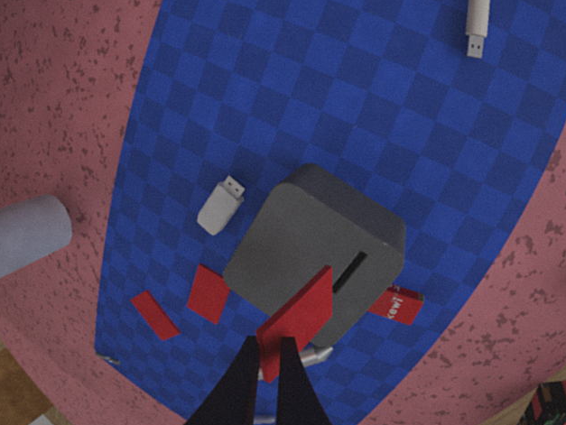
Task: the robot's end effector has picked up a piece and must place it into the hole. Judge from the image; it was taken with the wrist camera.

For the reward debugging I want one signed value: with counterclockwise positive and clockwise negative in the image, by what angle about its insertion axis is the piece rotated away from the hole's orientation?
31°
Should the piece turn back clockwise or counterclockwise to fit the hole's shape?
clockwise
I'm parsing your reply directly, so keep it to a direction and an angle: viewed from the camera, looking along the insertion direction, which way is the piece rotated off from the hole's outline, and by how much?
counterclockwise 31°
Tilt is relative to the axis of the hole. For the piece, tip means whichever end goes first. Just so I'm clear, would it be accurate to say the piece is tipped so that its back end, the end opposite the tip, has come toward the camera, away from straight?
No
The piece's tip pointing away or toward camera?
toward
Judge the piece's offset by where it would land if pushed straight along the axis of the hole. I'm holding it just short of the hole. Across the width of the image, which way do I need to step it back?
To the right.
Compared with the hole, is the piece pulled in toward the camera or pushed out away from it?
Pulled in
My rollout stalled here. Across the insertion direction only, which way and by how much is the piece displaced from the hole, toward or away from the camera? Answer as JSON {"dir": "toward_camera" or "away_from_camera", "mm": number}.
{"dir": "toward_camera", "mm": 2.1}
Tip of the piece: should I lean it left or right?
Left.
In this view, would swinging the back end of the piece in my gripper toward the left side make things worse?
Yes
